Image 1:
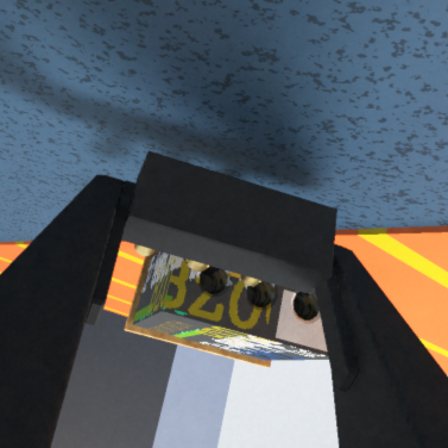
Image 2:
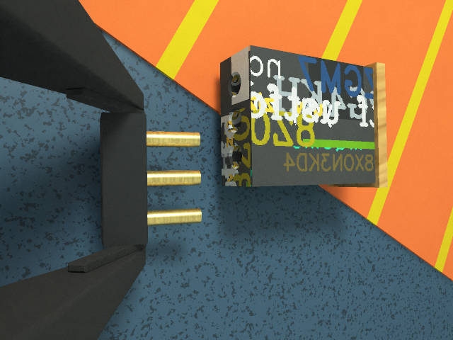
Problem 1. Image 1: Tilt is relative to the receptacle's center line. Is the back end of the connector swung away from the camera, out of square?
Yes

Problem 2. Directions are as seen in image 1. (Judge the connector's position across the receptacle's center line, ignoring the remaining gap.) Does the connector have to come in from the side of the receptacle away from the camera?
No

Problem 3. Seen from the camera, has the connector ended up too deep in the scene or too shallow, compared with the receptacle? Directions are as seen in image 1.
Too shallow

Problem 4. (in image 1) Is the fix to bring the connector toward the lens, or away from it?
Away from the lens, 15 mm.

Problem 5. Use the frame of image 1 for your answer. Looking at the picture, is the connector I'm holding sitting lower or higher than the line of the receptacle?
higher

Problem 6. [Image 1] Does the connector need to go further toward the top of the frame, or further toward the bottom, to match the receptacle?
Further toward the bottom

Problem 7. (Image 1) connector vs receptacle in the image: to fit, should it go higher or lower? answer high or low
low

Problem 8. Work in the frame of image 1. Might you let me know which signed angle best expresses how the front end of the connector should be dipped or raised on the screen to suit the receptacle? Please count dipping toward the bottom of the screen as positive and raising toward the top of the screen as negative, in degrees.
-6°
